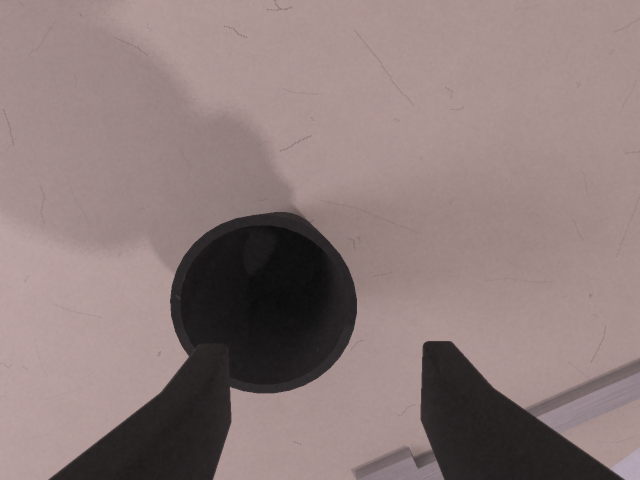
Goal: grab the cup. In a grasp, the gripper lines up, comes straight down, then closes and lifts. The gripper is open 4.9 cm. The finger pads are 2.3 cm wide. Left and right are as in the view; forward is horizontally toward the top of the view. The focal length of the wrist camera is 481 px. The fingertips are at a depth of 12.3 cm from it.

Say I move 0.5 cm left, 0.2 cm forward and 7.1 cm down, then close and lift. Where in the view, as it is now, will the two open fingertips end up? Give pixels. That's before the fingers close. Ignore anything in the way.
[249, 294] and [372, 293]

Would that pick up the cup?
Yes

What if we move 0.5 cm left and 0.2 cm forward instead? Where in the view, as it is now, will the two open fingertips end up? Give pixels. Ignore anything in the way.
[208, 377] and [400, 374]

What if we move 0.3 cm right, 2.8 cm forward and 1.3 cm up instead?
[230, 295] and [453, 292]

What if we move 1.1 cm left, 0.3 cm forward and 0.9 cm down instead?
[194, 358] and [373, 356]

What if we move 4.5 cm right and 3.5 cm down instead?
[386, 333] and [536, 332]

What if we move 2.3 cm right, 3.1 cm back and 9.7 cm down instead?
[317, 347] and [422, 346]

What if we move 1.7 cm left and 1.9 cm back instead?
[167, 453] and [354, 451]

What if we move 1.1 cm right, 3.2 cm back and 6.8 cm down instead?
[290, 377] and [410, 376]
